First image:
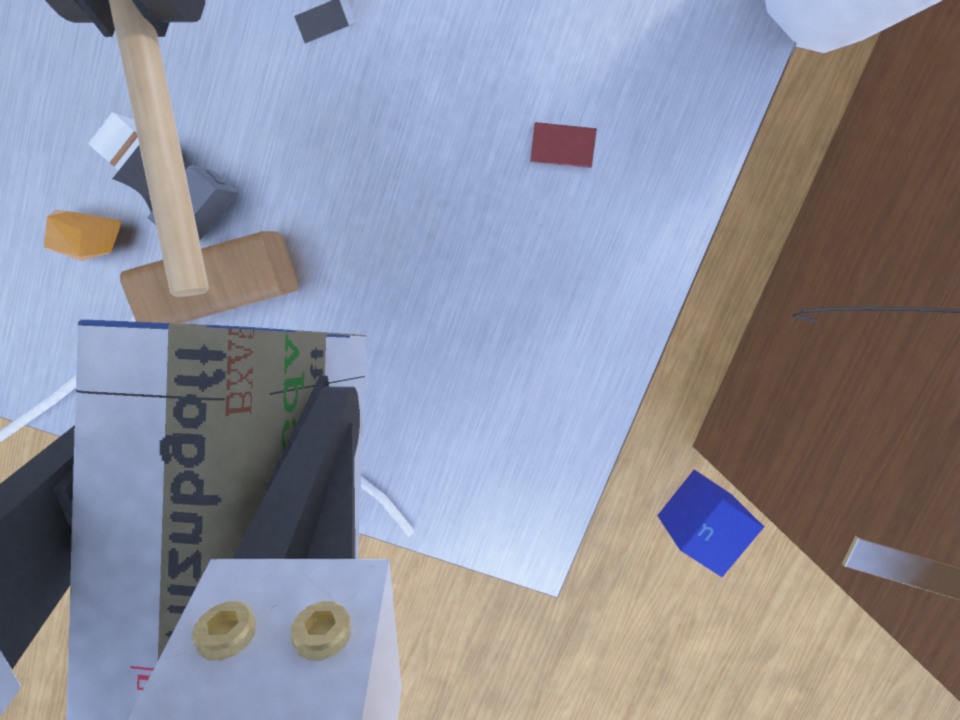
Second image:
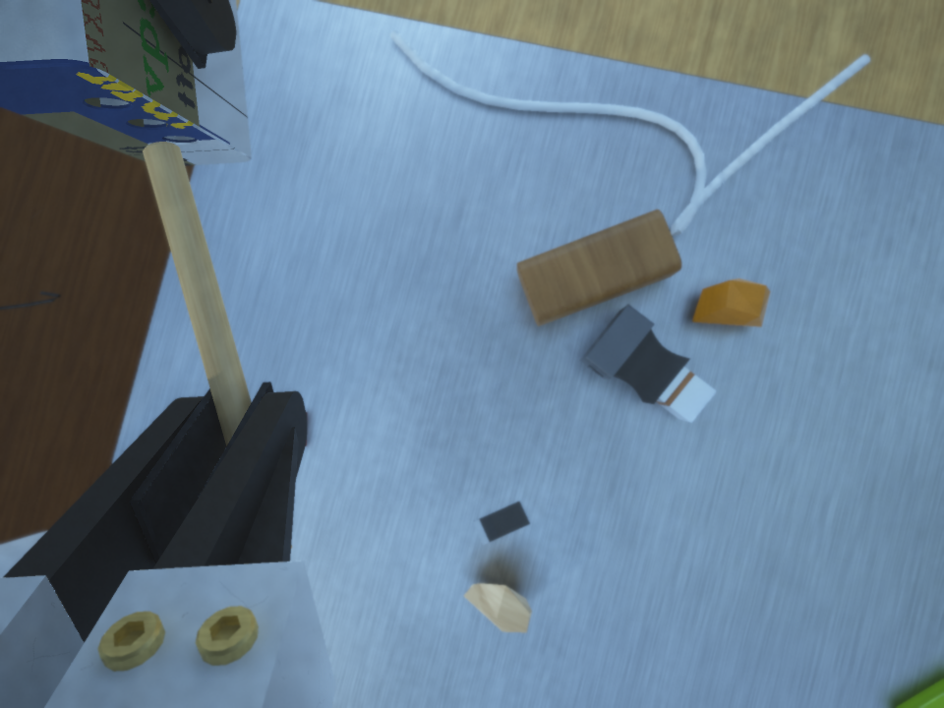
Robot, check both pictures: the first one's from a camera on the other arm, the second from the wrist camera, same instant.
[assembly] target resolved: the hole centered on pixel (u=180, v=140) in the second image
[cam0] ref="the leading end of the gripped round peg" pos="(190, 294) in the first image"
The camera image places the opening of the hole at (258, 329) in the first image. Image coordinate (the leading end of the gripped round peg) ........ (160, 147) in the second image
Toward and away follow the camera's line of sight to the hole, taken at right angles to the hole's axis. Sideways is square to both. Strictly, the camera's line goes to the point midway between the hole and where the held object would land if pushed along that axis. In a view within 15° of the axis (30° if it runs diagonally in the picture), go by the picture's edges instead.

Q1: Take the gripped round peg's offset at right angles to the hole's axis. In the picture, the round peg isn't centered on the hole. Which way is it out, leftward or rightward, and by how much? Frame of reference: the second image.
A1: Leftward, 3.1 mm
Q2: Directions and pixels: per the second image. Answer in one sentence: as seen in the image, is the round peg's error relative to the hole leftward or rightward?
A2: Its error is leftward.
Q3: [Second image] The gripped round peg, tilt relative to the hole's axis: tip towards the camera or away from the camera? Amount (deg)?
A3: Away, 9 deg
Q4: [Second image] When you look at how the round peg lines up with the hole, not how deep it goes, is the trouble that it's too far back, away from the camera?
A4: No
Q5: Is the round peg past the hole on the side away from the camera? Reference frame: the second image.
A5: No
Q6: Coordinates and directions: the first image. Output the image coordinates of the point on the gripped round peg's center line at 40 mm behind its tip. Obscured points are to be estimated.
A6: (136, 29)
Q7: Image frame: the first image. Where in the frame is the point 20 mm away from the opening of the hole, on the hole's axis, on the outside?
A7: (262, 218)
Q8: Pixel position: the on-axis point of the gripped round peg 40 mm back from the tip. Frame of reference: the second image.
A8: (228, 386)
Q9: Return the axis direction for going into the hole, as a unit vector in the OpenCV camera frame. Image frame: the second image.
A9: [-0.06, -0.99, -0.12]
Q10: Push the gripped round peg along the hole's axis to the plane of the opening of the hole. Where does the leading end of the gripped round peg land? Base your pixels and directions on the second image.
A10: (157, 115)
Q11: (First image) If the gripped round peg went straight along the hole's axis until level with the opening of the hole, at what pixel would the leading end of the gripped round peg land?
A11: (189, 325)
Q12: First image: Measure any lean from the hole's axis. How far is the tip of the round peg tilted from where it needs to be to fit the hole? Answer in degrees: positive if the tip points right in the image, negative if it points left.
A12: +12°
